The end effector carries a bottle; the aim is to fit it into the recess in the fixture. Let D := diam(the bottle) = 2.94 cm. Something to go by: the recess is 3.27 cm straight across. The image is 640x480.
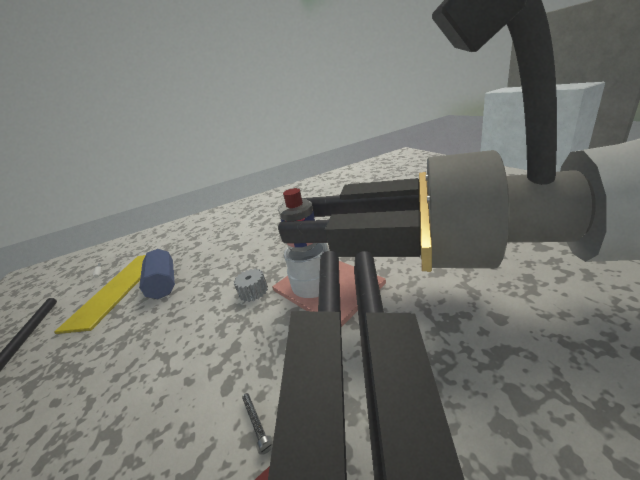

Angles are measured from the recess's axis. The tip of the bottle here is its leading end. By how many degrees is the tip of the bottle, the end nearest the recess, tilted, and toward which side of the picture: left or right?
1.6° to the left

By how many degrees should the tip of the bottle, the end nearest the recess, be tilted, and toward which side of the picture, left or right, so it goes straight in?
1.6° to the right

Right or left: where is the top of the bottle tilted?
right
